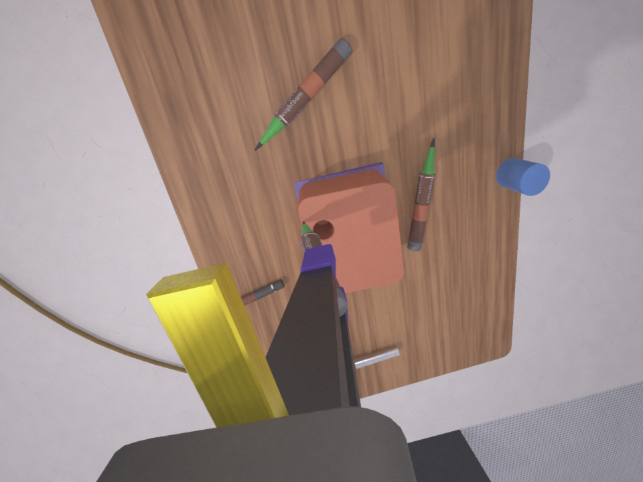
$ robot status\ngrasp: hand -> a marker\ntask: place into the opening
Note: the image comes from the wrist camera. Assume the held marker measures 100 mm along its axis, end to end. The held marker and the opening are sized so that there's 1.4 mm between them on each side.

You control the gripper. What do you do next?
Swing the marker's back end 9° left and 4° toward the camera, pivoting on its leading end. Move the marker 14.5 mm right and 7.9 mm away from the camera. Then push it straight in.
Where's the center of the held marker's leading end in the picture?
(303, 221)
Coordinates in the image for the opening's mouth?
(323, 230)
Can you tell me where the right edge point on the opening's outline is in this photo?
(334, 229)
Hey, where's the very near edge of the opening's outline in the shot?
(323, 220)
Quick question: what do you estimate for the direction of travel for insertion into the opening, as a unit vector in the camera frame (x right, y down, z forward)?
[-0.05, -0.41, 0.91]
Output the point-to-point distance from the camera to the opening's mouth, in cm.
24.5 cm
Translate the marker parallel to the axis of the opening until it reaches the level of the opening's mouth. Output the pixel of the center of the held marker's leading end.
(303, 221)
